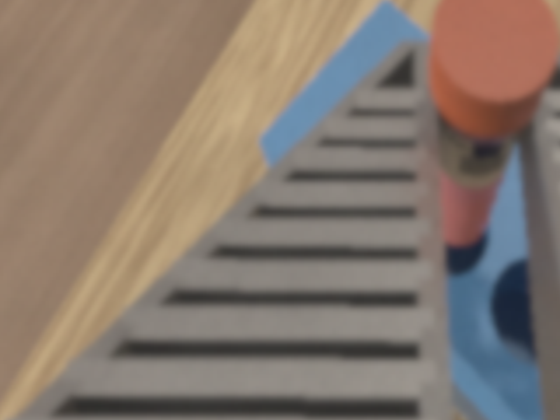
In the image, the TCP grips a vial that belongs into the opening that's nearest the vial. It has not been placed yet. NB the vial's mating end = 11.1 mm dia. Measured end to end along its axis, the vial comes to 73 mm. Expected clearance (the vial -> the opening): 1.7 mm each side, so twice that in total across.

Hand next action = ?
It's lined up and straight, so slide it straight in.
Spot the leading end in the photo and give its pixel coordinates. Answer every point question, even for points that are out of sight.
x=457, y=206
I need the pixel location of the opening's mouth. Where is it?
x=449, y=226
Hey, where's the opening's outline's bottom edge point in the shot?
x=451, y=276
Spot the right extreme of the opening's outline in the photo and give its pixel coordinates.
x=490, y=226
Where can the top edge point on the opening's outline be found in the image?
x=447, y=179
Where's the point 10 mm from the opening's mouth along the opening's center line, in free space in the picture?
x=451, y=212
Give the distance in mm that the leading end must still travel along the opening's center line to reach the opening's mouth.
Can't tell exactly when looking along the axis: probably 3 to 21 mm. A look from the side would help.
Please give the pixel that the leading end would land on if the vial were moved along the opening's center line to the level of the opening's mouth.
x=454, y=223
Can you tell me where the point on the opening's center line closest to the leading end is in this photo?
x=452, y=209
